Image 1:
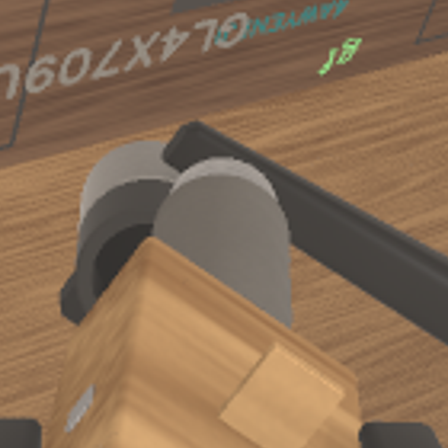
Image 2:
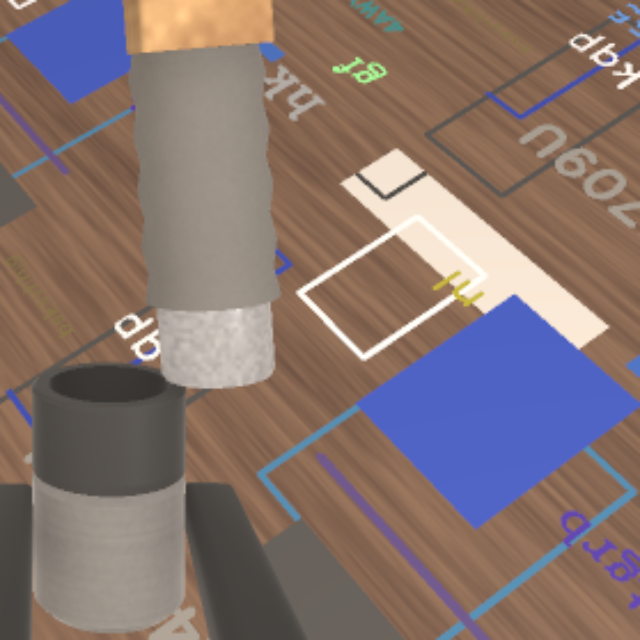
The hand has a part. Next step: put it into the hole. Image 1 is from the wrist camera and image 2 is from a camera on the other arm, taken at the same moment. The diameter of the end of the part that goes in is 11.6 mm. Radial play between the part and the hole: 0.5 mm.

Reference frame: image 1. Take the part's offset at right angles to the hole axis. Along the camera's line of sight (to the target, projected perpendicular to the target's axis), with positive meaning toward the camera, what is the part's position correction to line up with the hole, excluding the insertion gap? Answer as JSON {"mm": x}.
{"mm": -7.7}
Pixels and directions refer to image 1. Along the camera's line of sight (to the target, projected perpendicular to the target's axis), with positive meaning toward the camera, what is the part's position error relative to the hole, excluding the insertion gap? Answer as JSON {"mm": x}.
{"mm": 7.7}
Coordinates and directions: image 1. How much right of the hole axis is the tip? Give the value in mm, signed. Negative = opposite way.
8.3
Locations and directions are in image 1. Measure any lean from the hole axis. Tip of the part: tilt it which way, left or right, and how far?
5° to the left
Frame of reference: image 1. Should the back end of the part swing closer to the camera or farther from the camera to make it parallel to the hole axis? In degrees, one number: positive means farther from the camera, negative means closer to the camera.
-2
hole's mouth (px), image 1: (150, 278)
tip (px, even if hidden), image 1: (222, 208)
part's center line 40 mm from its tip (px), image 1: (210, 395)
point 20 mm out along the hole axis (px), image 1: (152, 361)
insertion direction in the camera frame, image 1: [-0.02, -0.20, 0.98]
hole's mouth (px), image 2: (108, 383)
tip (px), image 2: (218, 373)
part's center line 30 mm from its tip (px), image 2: (197, 84)
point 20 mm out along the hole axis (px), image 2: (107, 195)
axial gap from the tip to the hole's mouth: 1.4 mm
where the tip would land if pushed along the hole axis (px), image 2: (218, 386)
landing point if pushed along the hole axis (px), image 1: (222, 203)
